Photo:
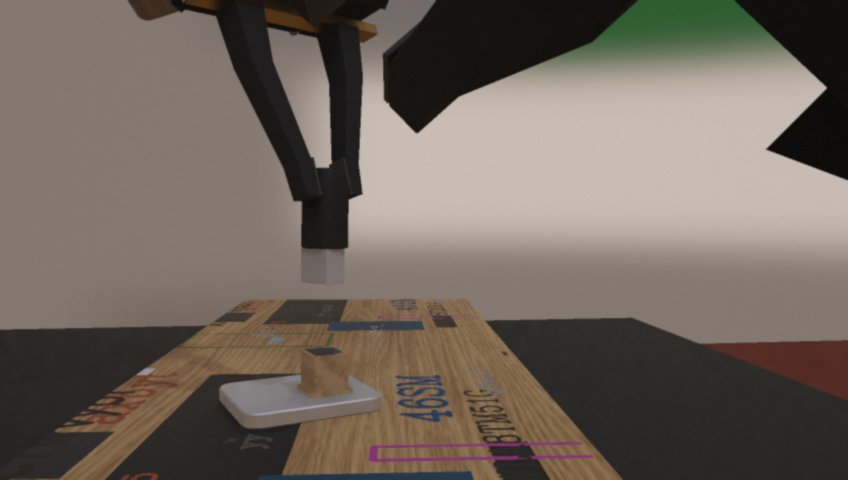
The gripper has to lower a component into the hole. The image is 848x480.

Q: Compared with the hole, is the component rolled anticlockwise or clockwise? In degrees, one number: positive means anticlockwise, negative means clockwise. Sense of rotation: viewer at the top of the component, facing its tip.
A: +22

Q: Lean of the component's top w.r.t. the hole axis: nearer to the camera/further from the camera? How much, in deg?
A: 2° further

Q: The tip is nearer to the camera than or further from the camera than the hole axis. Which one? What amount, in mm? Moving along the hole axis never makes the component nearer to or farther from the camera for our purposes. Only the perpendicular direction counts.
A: Can't tell exactly from this view: somewhere between 4 mm nearer and 6 mm further. I'd look again from closer, or from another side.

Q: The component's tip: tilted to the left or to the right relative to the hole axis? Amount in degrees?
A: 1° left

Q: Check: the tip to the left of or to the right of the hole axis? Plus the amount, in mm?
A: 0 mm
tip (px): [324, 282]
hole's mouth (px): [324, 351]
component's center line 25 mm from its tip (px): [324, 228]
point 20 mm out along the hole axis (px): [324, 308]
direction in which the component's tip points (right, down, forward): [-0.01, 1.00, 0.02]
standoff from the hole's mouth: 32 mm
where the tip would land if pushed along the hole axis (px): [324, 351]
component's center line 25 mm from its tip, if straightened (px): [324, 228]
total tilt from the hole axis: 2°
